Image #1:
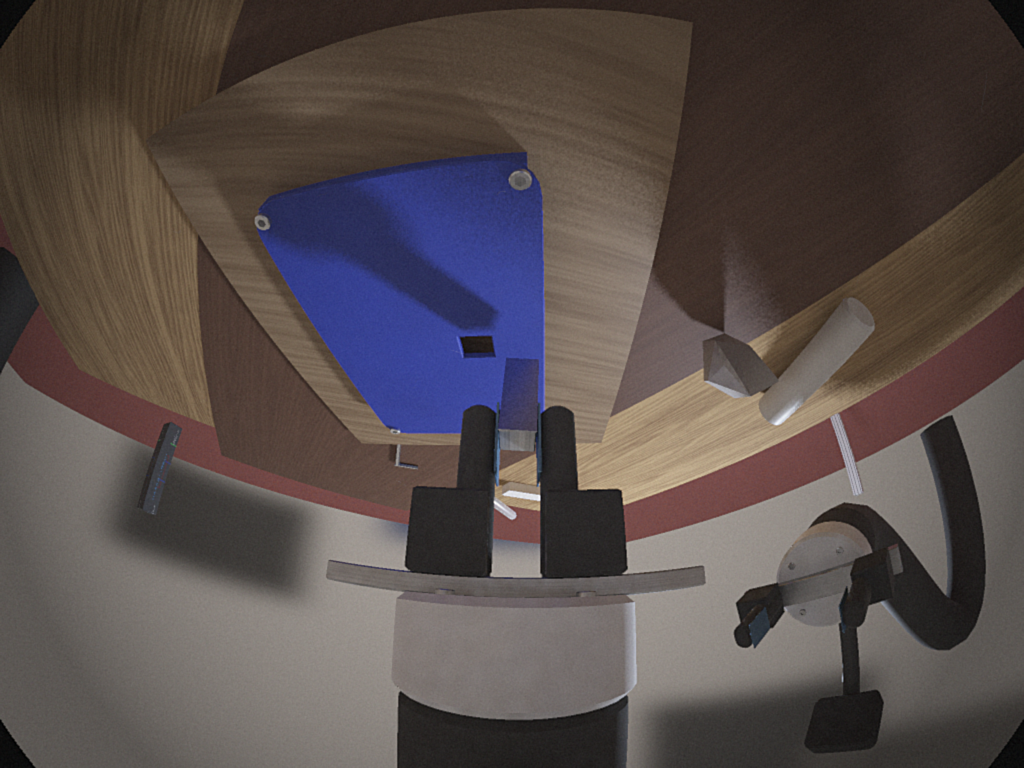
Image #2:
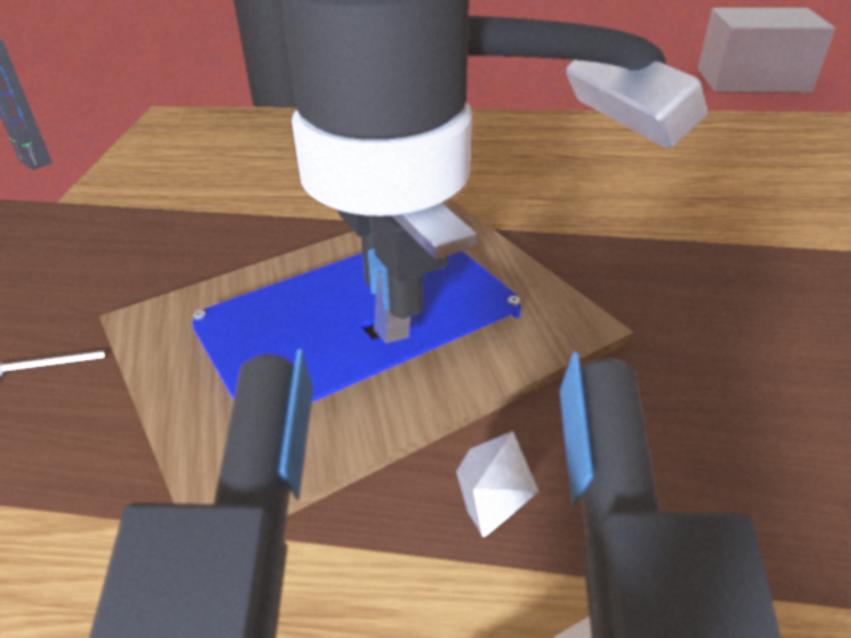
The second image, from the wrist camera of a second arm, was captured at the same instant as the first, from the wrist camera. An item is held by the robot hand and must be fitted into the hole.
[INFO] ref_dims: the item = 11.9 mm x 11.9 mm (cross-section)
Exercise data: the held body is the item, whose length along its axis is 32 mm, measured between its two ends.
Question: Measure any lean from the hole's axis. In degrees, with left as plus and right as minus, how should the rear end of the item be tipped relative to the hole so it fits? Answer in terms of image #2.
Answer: +6°

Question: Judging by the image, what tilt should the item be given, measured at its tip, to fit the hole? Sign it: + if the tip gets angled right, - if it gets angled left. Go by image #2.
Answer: 6°

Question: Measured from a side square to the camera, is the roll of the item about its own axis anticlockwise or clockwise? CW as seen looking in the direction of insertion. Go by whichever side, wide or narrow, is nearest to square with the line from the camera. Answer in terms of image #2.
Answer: Anticlockwise

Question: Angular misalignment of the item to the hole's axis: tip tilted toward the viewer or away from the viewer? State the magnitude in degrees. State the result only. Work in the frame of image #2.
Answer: Toward, 6°

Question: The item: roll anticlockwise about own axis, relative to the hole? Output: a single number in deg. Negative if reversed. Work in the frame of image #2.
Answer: -4

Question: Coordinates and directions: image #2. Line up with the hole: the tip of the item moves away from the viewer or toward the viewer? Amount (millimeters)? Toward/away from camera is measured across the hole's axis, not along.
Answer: Away, 17 mm
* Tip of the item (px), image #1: [522, 368]
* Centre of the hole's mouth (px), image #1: [476, 347]
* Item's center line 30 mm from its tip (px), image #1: [517, 436]
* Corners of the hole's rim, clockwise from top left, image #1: [457, 337], [491, 335], [495, 356], [463, 357]
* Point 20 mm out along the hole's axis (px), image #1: [472, 391]
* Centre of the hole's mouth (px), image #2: [377, 328]
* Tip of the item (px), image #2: [391, 334]
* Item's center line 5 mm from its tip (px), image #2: [391, 325]
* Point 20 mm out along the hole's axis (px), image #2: [375, 295]
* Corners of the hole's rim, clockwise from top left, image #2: [360, 325], [382, 316], [395, 330], [372, 339]
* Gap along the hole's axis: 9 mm
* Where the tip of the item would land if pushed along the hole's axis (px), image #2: [392, 349]
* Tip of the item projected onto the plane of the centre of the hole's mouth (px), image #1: [522, 349]
